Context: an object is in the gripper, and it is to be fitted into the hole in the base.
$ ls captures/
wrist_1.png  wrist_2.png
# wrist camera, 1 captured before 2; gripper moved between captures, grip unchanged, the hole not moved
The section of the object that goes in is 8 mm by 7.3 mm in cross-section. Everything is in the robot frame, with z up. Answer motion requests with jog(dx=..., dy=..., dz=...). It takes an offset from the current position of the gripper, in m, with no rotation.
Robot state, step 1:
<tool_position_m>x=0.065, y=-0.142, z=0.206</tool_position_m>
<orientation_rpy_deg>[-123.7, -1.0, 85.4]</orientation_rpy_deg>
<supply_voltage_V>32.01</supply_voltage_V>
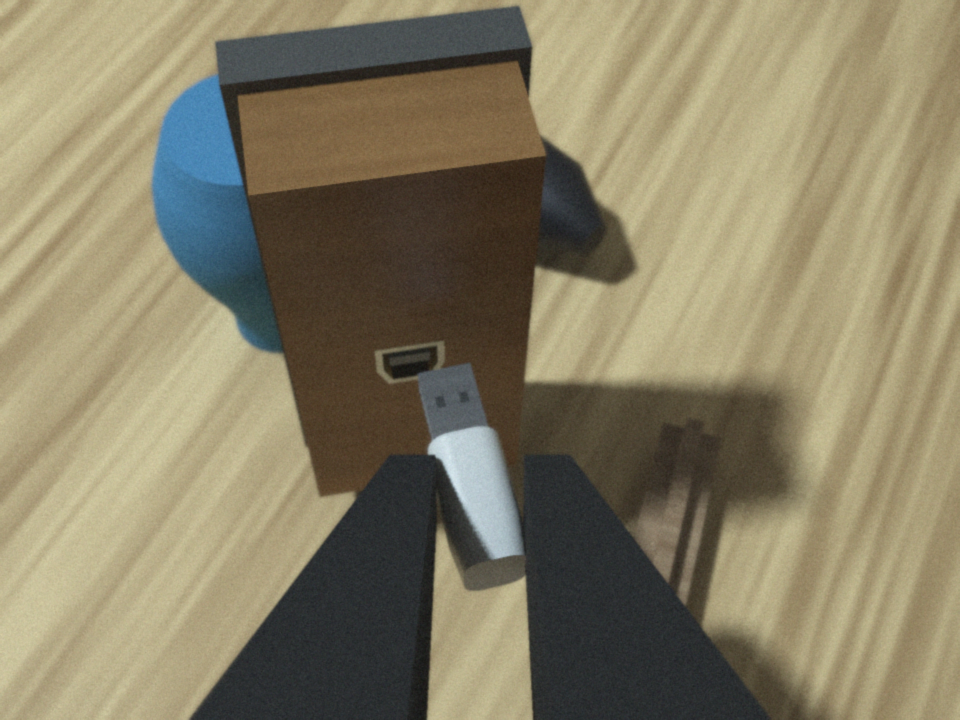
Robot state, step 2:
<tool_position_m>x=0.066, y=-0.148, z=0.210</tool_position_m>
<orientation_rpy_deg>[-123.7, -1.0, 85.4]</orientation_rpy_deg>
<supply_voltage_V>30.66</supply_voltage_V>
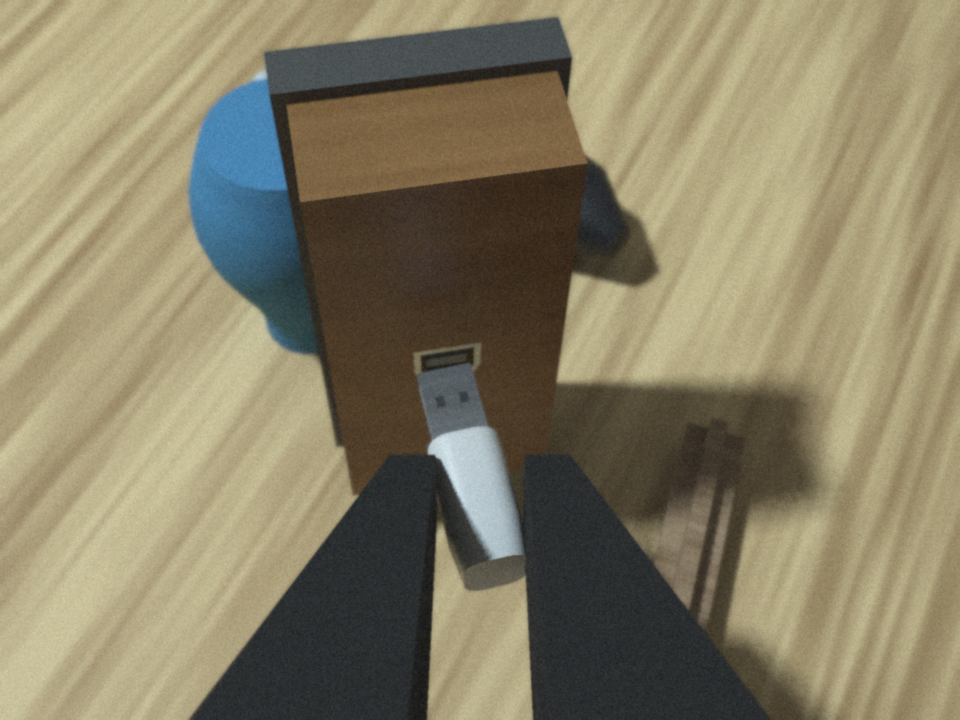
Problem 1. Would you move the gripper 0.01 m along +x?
jog(dx=0.010, dy=0.000, dz=0.000)
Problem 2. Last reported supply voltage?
30.66 V
